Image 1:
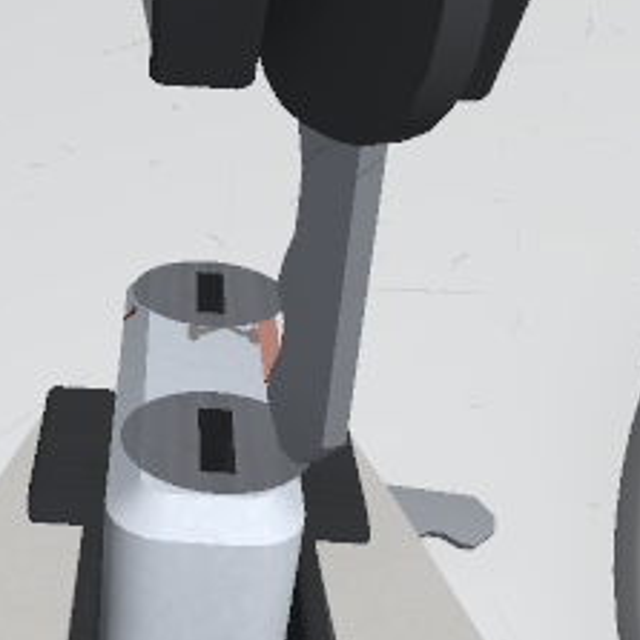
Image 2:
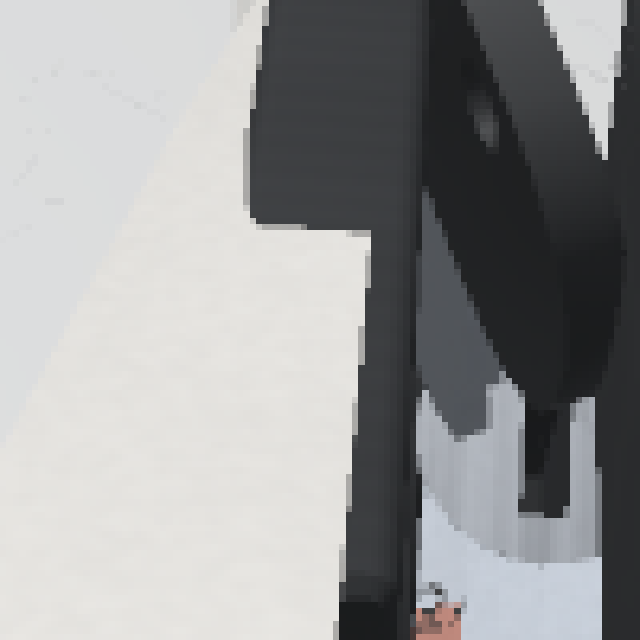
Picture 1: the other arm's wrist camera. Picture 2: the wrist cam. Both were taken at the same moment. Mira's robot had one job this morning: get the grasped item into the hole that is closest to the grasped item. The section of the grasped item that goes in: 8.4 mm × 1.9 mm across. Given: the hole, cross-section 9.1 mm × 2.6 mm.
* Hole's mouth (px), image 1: (216, 439)
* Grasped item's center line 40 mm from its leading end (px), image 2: (510, 99)
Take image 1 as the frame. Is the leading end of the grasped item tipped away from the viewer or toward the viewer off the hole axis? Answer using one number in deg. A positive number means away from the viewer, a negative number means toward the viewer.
-1
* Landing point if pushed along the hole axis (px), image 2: (441, 386)
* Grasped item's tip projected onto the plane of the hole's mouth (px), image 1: (298, 462)
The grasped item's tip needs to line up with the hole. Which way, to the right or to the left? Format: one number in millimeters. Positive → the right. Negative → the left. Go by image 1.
-6
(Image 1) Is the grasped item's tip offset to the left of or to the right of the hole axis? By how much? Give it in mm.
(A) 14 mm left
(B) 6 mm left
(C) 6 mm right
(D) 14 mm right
C
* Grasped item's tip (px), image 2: (441, 382)
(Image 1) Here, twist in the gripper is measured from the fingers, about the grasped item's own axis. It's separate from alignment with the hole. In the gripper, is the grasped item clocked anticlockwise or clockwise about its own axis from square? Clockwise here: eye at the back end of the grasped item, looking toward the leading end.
Anticlockwise
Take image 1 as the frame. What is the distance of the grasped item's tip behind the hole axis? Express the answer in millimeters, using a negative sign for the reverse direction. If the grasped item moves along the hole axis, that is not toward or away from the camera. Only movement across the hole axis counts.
-2
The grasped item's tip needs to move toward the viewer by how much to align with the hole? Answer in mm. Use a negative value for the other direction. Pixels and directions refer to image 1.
-2
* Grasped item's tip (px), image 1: (299, 454)
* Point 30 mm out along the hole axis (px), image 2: (600, 235)
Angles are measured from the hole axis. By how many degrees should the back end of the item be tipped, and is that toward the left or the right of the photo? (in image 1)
2°, toward the right.
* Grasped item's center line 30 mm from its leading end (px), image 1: (350, 21)
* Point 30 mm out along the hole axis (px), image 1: (261, 21)
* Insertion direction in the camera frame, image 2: [-0.02, 0.42, 0.91]
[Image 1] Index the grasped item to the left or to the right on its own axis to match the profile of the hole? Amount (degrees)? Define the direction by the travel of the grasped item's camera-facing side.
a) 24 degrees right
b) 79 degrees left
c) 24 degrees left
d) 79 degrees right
c
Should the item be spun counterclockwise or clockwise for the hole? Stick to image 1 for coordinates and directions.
Clockwise
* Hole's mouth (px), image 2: (546, 435)
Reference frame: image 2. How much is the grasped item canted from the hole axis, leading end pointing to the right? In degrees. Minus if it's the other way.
-2
